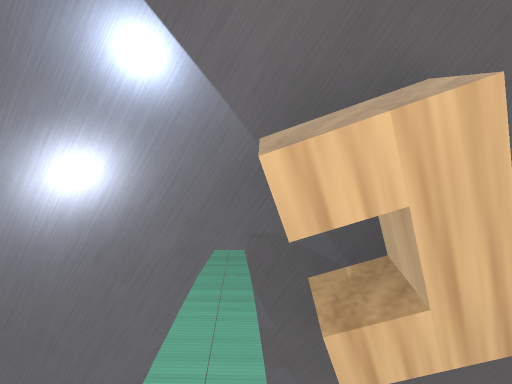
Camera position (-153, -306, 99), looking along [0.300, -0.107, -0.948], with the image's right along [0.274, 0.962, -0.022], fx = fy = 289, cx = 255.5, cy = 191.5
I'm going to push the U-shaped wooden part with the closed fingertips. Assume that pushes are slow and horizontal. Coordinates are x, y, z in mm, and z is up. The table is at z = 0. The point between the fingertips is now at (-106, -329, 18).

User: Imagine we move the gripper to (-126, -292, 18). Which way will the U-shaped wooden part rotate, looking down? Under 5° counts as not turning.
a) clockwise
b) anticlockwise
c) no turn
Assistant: a
